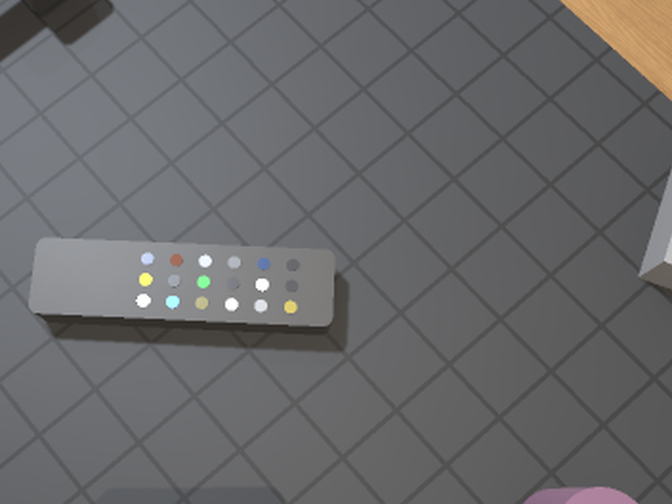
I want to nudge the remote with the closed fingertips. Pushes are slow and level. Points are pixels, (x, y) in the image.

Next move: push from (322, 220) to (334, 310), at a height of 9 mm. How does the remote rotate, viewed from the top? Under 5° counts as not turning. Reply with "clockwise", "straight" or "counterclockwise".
clockwise
